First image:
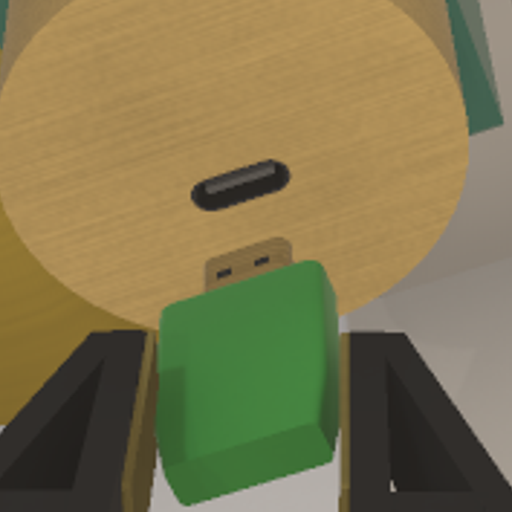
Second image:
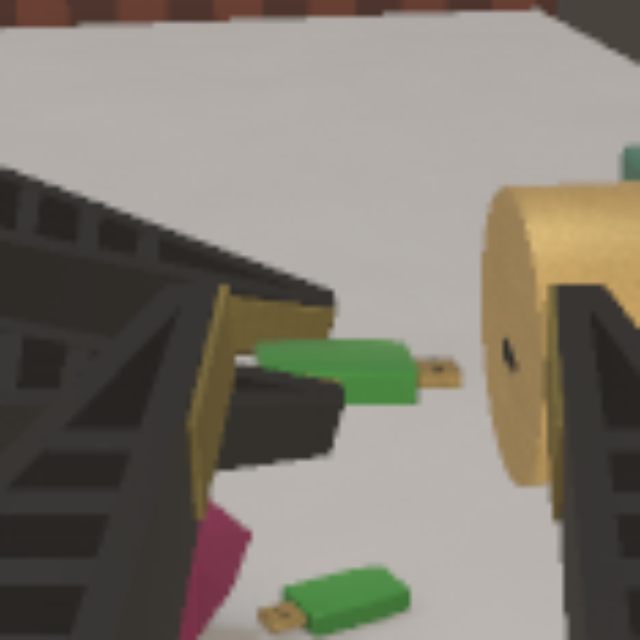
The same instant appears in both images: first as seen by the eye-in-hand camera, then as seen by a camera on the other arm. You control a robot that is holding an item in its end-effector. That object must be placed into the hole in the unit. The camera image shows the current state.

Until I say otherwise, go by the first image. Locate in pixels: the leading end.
(248, 256)
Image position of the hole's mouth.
(240, 185)
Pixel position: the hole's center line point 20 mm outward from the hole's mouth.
(245, 328)
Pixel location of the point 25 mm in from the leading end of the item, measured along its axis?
(248, 434)
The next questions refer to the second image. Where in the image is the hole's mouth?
(508, 355)
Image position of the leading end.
(458, 373)
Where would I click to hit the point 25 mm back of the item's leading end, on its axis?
(285, 371)
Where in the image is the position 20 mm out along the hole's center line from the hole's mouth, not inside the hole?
(372, 363)
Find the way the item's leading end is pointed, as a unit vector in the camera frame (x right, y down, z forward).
[0.97, 0.02, 0.22]
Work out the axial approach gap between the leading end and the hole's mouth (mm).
7.4 mm
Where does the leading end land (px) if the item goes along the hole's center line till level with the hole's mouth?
(508, 370)
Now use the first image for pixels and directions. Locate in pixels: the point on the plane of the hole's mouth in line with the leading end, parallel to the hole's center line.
(246, 206)
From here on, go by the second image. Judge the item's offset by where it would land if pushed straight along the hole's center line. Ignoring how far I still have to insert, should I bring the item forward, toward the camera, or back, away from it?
I should bring it forward.
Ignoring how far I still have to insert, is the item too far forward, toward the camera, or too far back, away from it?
It's too far back.
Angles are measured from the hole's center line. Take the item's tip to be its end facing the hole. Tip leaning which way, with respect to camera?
Away from the camera.
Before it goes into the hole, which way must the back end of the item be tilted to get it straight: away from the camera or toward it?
The back end must be tilted 2° away from the camera.
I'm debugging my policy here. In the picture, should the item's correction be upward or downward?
Upward
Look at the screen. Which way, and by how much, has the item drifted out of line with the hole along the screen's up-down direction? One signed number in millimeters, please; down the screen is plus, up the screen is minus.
+2.2 mm
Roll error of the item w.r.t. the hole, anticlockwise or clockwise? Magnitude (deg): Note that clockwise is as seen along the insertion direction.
0 degrees
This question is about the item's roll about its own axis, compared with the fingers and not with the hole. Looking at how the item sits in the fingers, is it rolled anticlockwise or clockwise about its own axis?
anticlockwise
